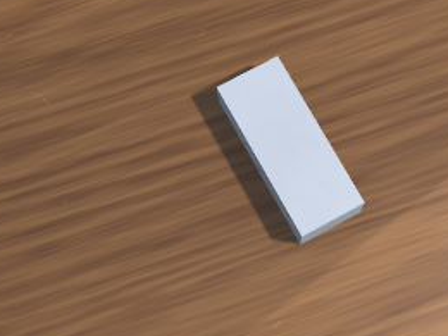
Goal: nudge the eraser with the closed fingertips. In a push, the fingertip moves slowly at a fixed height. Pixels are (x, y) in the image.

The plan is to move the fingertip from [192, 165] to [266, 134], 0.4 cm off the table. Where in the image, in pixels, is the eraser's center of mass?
[289, 150]

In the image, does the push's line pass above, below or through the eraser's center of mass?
Above it

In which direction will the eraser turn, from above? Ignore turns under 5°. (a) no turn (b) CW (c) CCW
b
